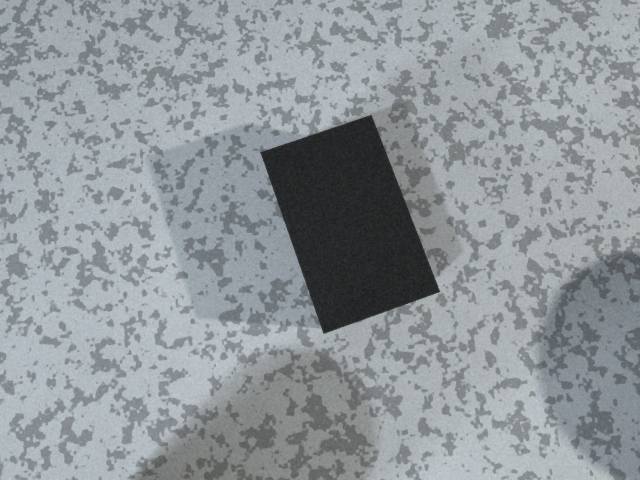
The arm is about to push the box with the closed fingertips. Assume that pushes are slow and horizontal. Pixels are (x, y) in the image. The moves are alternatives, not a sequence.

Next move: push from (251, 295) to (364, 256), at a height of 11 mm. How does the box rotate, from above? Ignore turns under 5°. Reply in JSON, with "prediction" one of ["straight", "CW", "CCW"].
{"prediction": "CCW"}

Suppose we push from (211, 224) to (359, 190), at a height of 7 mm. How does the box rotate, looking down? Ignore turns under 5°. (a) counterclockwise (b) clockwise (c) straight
b

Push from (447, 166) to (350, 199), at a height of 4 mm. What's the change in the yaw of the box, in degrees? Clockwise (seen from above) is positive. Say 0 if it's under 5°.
-25

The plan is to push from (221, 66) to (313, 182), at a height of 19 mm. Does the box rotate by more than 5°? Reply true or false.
false

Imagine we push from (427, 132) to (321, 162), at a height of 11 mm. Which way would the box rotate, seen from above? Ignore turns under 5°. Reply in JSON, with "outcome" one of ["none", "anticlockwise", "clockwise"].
{"outcome": "anticlockwise"}

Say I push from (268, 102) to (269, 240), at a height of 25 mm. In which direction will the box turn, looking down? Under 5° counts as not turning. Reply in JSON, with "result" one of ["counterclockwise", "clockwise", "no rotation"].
{"result": "counterclockwise"}

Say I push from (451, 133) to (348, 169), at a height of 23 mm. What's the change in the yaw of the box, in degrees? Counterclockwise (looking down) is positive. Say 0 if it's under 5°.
22

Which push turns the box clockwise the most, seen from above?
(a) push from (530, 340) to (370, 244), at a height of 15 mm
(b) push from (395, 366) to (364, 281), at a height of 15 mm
(a)
